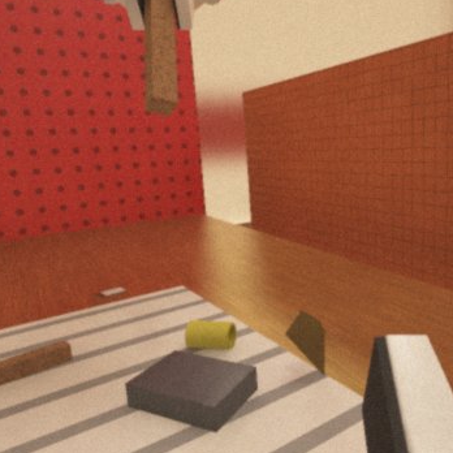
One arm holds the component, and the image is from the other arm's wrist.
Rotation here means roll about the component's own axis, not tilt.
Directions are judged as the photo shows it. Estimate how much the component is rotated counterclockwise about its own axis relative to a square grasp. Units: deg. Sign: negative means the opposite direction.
-28
